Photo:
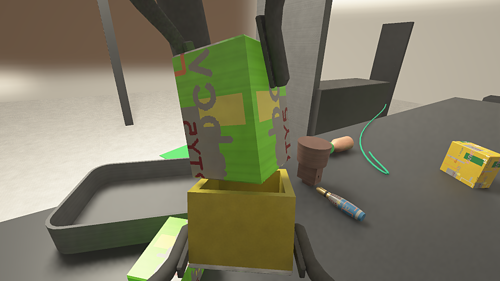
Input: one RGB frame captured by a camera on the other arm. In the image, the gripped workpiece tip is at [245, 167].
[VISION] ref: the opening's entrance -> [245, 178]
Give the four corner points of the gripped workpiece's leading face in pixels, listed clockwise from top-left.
[195, 177], [235, 157], [289, 159], [260, 184]

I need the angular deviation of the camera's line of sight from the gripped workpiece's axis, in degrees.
73°

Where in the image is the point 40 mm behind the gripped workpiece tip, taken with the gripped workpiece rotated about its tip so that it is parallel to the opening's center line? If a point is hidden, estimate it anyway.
[246, 71]

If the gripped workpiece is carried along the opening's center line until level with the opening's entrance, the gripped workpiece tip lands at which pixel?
[245, 180]

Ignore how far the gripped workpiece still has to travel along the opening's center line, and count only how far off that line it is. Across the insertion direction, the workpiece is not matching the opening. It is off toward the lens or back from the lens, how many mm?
Toward the lens, 3 mm.

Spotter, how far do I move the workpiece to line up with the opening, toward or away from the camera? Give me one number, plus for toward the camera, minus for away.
-3 mm

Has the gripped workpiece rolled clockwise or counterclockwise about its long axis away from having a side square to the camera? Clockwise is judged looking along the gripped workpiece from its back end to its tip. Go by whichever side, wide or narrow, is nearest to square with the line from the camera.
Clockwise

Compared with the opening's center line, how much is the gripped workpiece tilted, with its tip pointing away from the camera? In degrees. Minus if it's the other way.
+4

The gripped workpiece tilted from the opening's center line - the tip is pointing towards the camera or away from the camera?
Away

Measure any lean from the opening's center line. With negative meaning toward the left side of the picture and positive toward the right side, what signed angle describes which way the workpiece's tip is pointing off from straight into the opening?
+8°

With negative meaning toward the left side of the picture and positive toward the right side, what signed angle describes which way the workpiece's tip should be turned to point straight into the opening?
-8°

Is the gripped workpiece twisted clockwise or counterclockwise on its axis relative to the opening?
Clockwise

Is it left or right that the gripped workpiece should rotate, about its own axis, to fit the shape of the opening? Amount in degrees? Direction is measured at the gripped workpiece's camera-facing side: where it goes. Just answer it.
Right, 25°
